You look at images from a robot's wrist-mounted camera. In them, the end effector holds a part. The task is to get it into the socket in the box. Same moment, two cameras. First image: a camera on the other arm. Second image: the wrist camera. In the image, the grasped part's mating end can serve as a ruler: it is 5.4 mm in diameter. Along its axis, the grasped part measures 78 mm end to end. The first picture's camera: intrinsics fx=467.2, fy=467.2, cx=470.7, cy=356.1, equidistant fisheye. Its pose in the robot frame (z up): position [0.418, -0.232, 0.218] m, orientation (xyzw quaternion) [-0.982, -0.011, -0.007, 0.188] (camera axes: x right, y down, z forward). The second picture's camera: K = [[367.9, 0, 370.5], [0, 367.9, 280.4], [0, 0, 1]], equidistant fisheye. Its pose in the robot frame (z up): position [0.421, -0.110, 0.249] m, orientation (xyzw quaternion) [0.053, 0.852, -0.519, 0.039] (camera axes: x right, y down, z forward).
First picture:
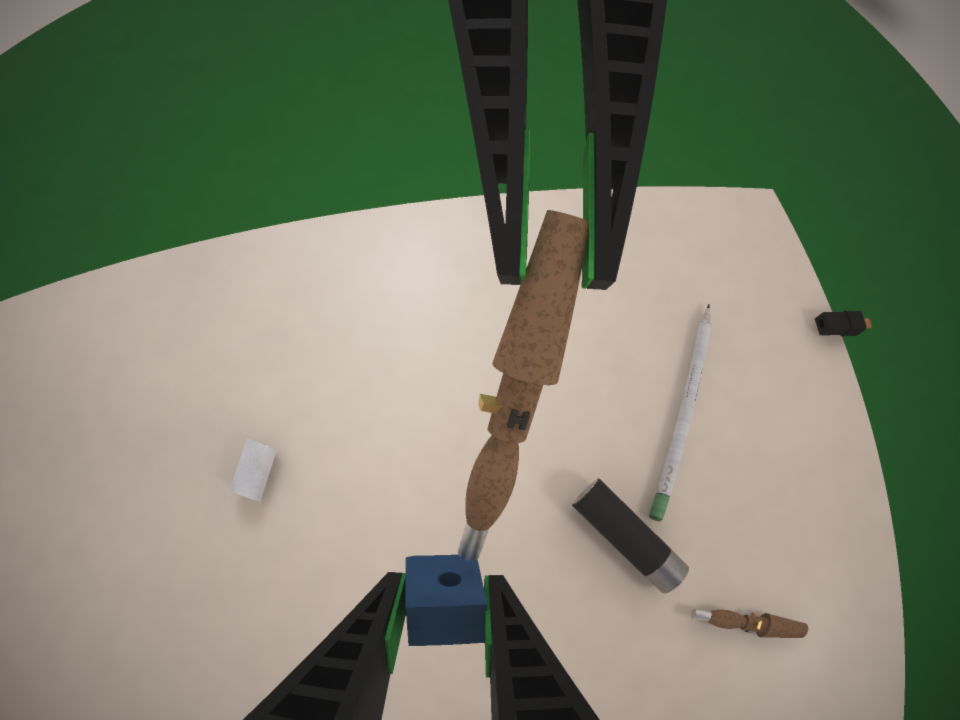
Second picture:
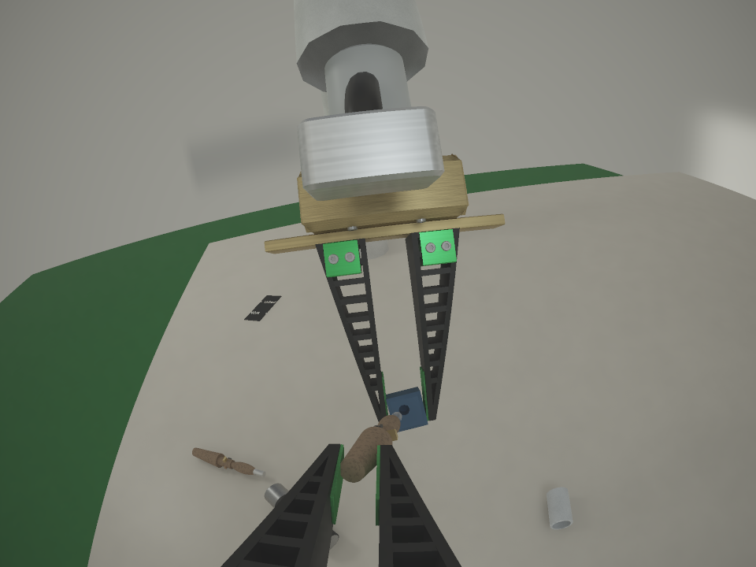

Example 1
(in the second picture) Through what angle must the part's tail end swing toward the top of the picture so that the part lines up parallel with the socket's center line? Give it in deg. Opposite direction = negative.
-1
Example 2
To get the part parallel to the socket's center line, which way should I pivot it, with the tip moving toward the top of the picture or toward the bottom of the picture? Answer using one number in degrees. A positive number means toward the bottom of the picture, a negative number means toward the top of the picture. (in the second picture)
-1
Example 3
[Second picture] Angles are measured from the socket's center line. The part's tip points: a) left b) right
b
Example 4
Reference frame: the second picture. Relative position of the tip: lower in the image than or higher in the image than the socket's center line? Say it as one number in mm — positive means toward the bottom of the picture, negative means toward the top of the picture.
2
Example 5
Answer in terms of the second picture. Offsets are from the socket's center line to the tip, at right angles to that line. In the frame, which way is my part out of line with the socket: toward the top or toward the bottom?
bottom
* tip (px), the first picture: (468, 553)
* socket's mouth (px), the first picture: (449, 578)
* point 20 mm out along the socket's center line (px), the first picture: (450, 510)
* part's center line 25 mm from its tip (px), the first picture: (496, 465)
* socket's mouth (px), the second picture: (404, 410)
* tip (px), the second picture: (397, 416)
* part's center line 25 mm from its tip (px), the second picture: (386, 429)
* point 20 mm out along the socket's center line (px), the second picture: (406, 419)
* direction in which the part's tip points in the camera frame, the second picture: [0.25, 0.13, 0.96]
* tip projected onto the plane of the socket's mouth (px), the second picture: (396, 413)
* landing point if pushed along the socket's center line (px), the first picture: (467, 575)
